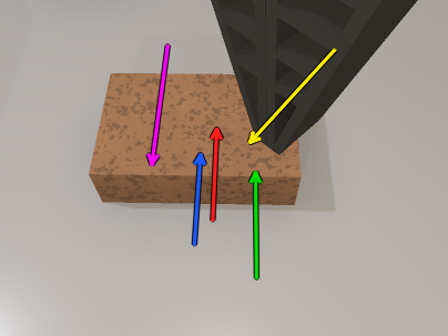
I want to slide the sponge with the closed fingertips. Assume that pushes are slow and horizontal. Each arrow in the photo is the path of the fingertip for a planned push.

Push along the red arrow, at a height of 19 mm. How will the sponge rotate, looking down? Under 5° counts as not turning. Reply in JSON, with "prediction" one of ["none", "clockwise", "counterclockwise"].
{"prediction": "counterclockwise"}
